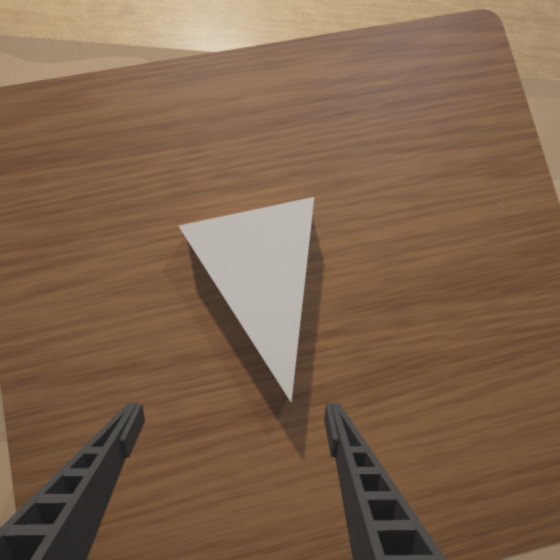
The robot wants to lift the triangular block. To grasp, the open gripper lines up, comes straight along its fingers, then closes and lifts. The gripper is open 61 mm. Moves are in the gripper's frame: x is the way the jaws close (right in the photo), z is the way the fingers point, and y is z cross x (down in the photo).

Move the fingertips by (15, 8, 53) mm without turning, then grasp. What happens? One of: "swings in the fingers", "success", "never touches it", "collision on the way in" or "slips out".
slips out

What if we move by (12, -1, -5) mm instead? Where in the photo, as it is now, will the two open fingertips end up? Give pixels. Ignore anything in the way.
(176, 420) and (363, 421)

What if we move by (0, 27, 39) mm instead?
(180, 389) and (307, 390)

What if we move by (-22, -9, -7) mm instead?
(59, 407) and (261, 407)
